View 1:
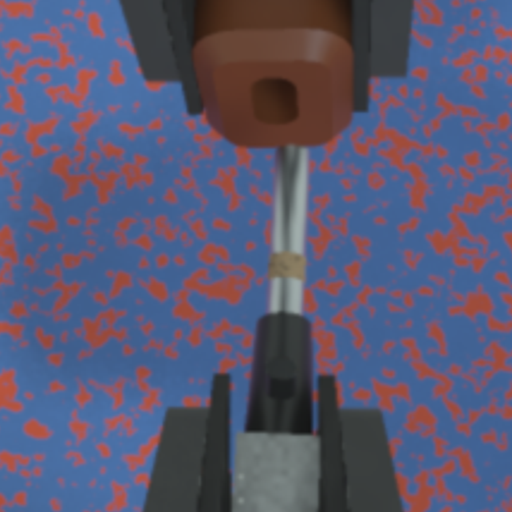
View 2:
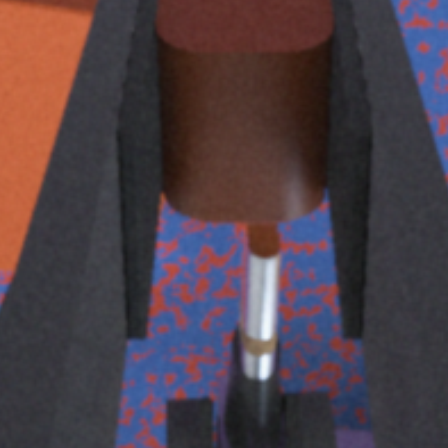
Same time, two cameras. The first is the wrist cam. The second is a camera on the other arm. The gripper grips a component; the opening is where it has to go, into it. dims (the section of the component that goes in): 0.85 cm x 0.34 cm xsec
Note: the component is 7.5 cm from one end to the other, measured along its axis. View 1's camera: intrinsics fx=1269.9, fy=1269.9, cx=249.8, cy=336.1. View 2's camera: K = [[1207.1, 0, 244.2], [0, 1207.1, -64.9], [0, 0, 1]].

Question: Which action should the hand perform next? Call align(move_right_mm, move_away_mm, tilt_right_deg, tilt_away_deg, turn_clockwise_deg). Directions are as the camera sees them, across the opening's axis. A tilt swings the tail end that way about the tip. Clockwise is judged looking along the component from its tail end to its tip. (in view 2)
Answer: align(-1.9, 0.8, 2, -1, -3)
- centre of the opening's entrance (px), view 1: (275, 102)
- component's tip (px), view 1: (292, 162)
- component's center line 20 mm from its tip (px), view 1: (282, 358)
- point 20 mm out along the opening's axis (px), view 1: (271, 288)
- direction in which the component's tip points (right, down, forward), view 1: [0.05, -0.95, 0.29]
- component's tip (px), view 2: (262, 230)
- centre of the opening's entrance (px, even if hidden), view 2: (244, 169)
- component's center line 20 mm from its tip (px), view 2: (255, 367)
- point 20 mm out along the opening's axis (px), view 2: (244, 317)
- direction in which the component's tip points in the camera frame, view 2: [0.03, -0.87, -0.49]
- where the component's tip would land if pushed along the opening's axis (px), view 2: (263, 174)
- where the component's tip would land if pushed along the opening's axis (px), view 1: (293, 97)

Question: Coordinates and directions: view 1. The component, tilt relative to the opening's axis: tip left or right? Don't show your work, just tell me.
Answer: right

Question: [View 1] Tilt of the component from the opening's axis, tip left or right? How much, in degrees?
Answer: 2 deg right
